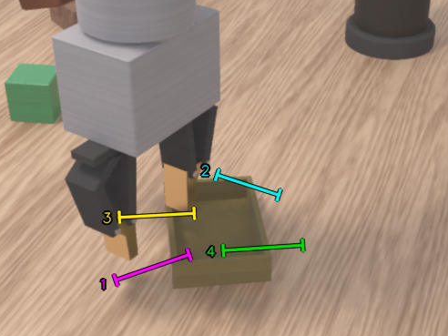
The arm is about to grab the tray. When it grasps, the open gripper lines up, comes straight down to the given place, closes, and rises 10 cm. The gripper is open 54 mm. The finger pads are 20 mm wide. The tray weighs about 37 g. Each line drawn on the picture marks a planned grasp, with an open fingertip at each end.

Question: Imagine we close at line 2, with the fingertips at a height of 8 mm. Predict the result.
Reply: A finger catches its edge, and pushes it aside.
